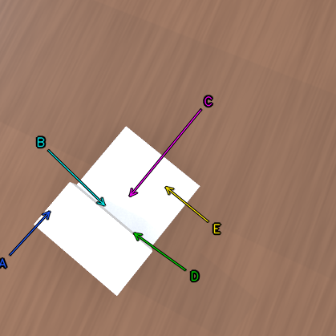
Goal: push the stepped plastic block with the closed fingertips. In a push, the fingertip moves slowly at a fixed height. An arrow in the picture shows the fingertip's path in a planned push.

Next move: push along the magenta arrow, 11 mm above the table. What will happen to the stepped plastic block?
It slides along with almost no turn.
